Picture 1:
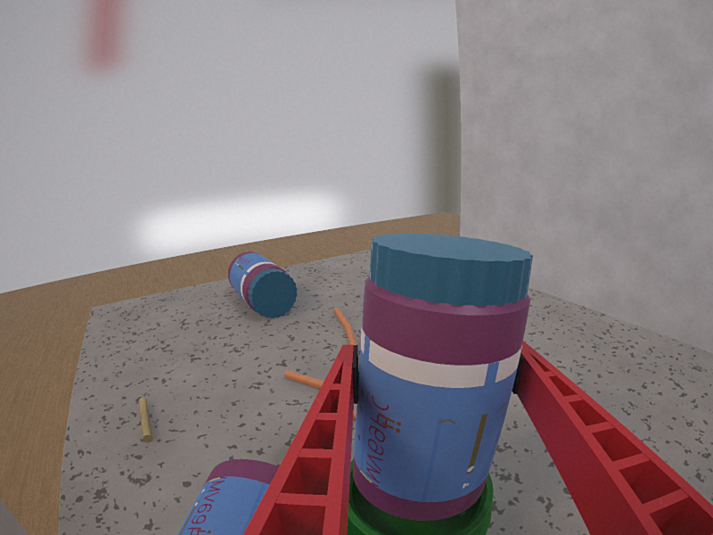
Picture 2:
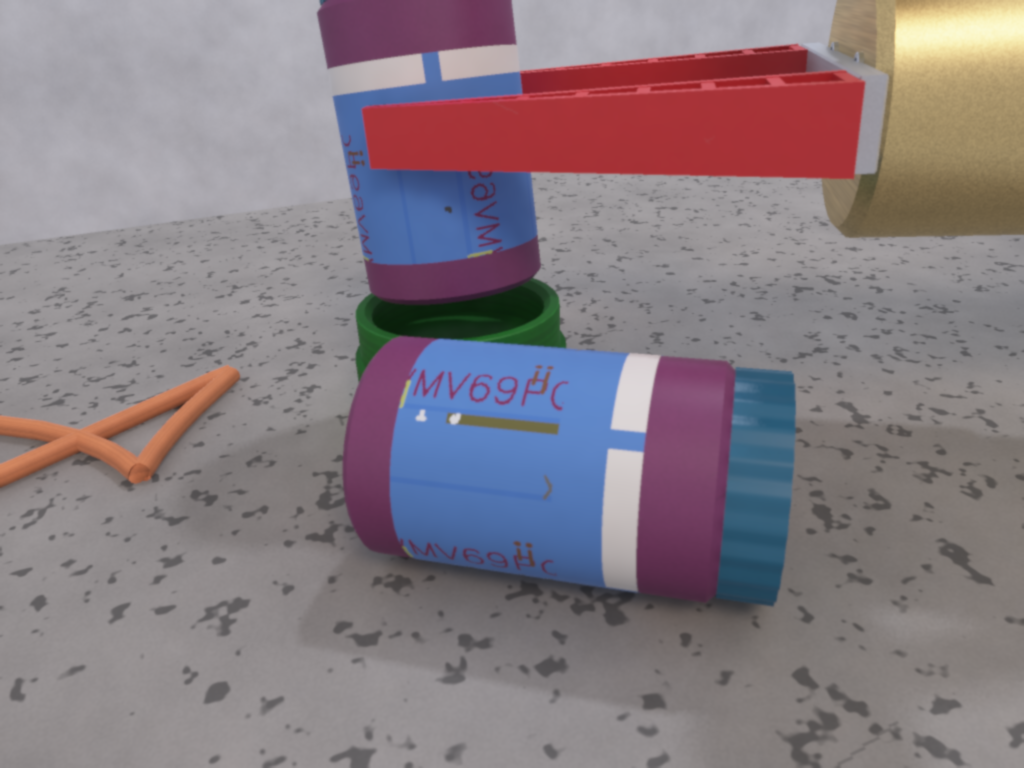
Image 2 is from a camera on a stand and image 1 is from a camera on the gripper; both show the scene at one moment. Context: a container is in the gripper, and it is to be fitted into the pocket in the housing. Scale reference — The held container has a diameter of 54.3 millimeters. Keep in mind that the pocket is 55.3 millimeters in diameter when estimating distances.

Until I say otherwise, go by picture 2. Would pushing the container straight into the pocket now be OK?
No. Swing the container's upper end 4 deg to the right and 6 deg toward the viewer, pivoting on its bottom. Then push it straight in.
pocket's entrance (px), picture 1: [417, 485]
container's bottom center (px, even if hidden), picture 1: [418, 474]
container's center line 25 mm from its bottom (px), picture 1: [427, 427]
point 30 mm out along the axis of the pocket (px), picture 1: [422, 435]
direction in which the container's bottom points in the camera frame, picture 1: [-0.06, 0.98, 0.21]
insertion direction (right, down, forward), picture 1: [0.03, 0.95, 0.30]
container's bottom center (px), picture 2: [456, 281]
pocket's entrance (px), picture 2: [457, 302]
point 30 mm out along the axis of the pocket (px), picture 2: [450, 209]
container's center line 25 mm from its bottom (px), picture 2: [444, 201]
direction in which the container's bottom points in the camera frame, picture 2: [0.12, 0.93, 0.36]
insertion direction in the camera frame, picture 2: [0.04, 0.89, 0.45]
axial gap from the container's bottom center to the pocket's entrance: 0.0069 m
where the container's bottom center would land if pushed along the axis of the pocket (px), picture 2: [458, 302]
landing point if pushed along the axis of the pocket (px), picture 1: [417, 485]
